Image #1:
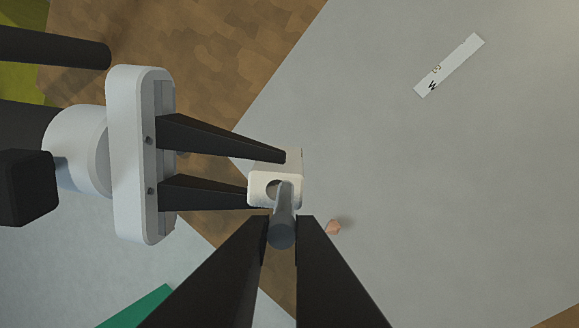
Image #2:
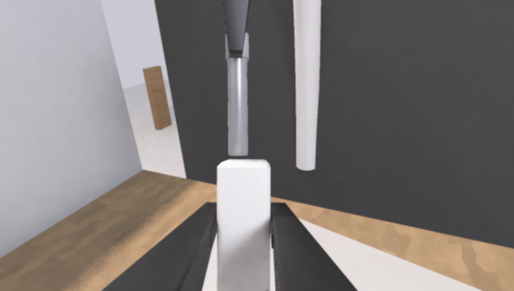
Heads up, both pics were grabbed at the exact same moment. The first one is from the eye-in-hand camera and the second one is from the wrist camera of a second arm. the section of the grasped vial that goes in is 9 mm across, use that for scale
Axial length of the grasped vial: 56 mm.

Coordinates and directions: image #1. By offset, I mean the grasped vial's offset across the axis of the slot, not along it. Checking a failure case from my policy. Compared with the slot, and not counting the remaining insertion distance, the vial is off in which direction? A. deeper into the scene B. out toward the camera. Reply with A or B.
B
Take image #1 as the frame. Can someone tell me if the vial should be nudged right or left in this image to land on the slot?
It should be nudged left.
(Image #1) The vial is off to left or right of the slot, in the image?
Right
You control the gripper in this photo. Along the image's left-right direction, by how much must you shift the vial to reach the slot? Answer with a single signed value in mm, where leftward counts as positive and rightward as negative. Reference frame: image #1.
+4.6 mm
